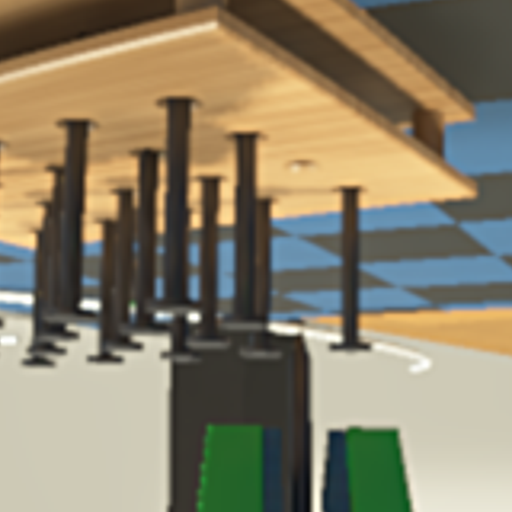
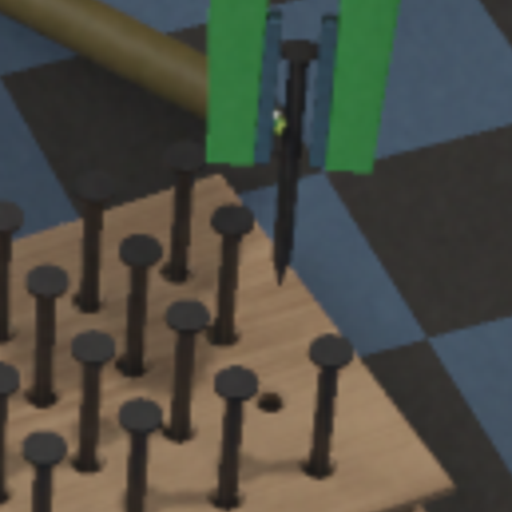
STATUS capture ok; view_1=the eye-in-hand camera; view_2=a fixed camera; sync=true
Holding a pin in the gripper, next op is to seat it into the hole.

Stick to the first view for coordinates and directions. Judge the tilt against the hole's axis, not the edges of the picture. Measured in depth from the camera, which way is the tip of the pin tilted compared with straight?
Away from the camera

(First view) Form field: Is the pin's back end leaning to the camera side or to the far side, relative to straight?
The back end leans 21° to the camera side.

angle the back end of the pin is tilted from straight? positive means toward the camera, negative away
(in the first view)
+21°
